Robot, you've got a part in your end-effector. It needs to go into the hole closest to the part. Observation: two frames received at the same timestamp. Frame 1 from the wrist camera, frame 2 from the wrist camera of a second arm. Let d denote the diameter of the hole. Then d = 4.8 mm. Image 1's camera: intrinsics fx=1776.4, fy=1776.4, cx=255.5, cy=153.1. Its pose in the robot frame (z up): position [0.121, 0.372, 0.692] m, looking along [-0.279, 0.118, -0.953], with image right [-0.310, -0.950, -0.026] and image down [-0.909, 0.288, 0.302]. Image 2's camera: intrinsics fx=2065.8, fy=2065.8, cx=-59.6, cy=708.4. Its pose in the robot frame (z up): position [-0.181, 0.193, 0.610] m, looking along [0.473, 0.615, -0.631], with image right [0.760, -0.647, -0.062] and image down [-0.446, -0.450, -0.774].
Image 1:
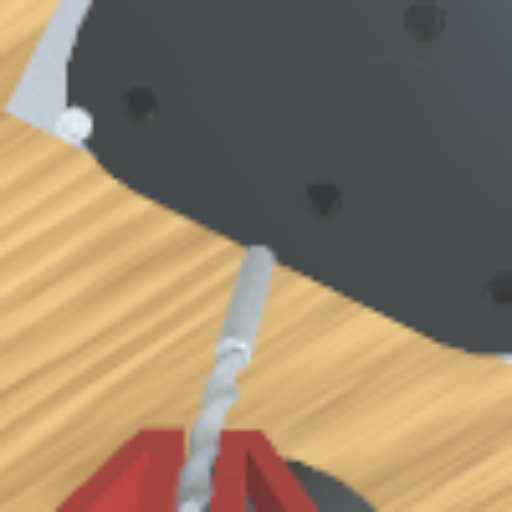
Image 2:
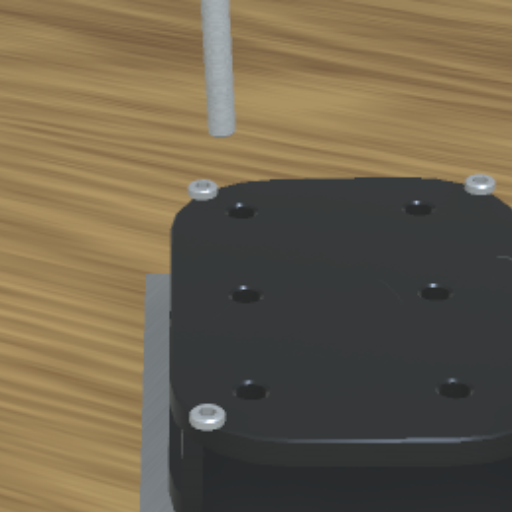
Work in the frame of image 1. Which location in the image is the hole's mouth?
(323,199)
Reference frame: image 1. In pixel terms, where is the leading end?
(258,258)
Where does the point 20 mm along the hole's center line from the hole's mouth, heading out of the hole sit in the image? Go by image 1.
(325,248)
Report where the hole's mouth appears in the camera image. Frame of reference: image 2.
(246,294)
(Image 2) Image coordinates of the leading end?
(222,133)
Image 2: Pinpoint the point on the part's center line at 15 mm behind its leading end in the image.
(216,37)
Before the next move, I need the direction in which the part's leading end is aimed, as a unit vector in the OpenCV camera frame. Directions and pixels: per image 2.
[0.13, 0.81, 0.58]
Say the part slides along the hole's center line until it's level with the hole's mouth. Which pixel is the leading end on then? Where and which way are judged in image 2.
(218,272)
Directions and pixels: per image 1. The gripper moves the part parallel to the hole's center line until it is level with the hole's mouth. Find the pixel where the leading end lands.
(262,199)
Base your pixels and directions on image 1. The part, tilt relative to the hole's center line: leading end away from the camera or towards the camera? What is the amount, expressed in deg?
towards, 3 degrees
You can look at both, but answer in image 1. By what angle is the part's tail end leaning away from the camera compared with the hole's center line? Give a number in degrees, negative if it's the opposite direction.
3
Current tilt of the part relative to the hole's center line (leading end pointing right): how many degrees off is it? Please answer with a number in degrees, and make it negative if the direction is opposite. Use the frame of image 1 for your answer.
5
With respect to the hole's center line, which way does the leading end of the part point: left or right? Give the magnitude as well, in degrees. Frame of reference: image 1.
right, 5 degrees
